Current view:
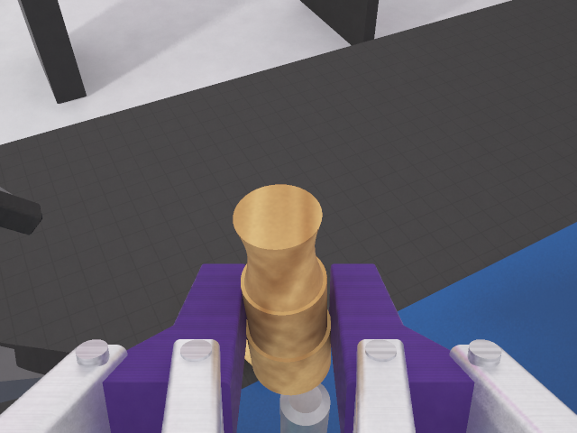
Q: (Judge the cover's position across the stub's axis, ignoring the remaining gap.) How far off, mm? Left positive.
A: 3.3 mm

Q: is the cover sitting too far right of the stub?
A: no

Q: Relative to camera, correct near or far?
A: Near

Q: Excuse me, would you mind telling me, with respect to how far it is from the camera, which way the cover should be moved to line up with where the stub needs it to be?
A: Nearer the camera

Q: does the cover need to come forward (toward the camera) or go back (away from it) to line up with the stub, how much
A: forward, 2.2 mm

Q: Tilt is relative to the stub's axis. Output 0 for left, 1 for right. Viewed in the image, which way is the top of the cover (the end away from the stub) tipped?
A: 0

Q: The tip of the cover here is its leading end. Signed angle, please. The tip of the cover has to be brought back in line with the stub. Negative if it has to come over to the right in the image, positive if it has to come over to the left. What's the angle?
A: 3°
